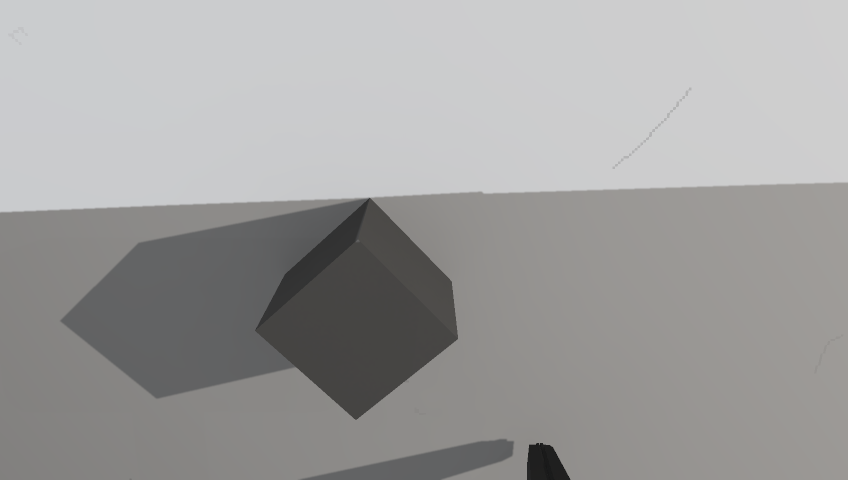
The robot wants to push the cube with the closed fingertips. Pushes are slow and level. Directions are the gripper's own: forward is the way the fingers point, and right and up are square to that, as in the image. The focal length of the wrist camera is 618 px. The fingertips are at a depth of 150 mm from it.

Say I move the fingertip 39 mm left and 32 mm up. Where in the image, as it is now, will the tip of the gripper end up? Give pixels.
[375, 329]

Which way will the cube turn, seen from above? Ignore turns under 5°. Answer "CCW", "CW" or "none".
CW
